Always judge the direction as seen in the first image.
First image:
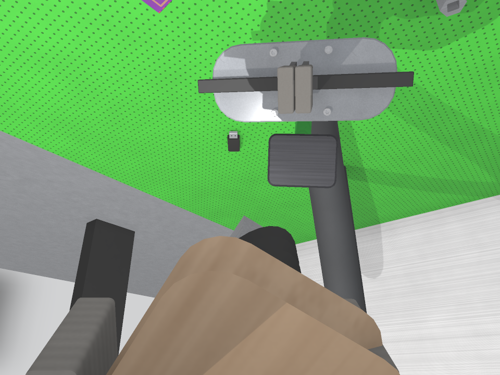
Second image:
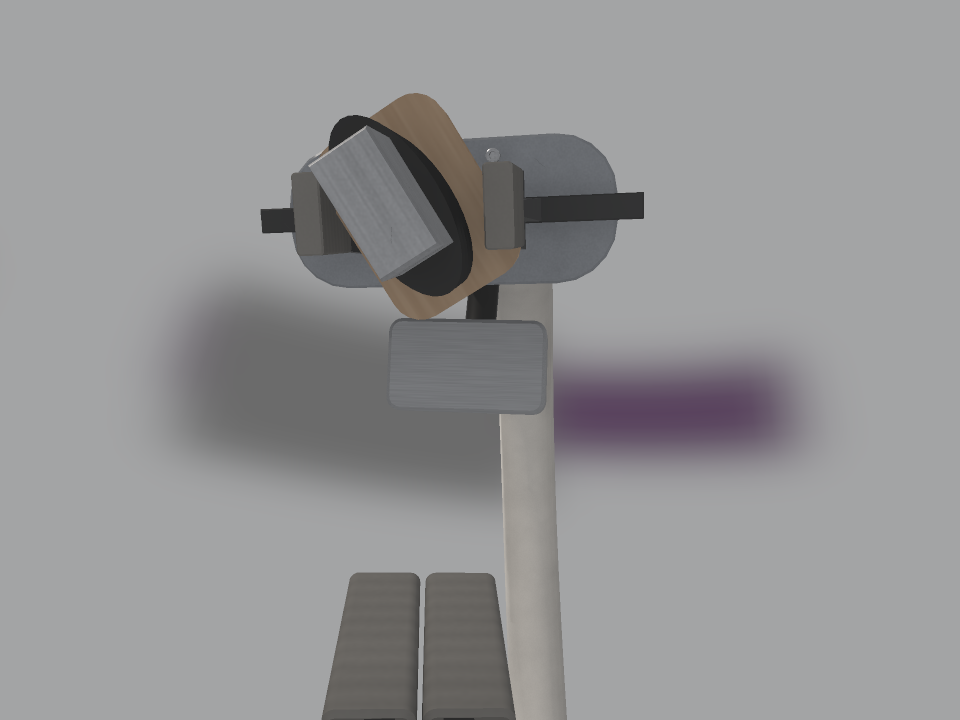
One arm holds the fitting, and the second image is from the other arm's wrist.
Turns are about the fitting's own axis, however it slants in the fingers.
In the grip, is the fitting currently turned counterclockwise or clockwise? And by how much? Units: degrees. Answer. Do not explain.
clockwise, 29.7°

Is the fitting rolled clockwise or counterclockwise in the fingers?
clockwise

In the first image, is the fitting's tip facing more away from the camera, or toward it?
away
